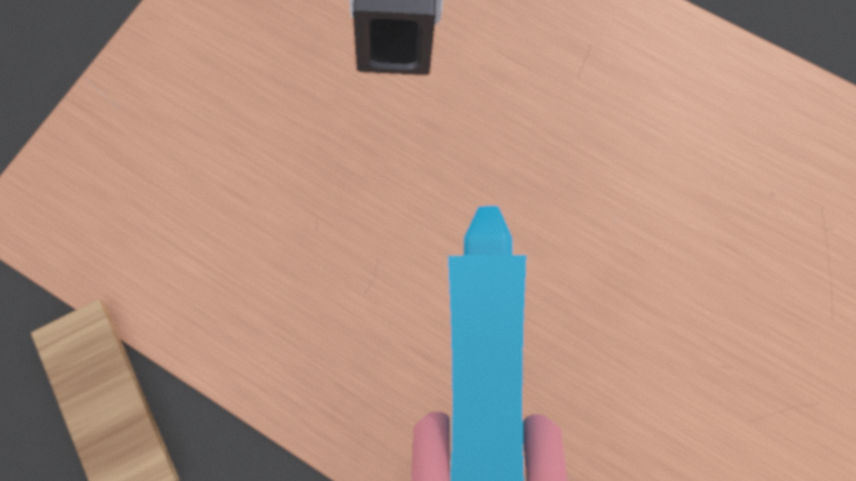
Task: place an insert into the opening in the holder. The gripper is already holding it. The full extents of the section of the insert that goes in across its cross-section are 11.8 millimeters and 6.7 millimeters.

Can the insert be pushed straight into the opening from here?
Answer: Not yet. Roll the insert 9° clockwise, as seen from its back end. Shift the insert 14.6 mm to the left and 2.4 mm toward the viewer. Then slide it straight in.
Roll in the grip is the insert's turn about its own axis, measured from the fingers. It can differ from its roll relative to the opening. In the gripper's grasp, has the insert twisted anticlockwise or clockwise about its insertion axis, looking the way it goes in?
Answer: Anticlockwise
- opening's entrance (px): (393, 45)
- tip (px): (488, 212)
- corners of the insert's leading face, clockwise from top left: (477, 205), (499, 205), (500, 218), (479, 219)
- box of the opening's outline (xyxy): [368, 20, 419, 68]
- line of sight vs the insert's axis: 69°
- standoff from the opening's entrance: 25.5 mm
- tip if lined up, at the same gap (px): (386, 203)
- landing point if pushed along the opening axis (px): (489, 56)
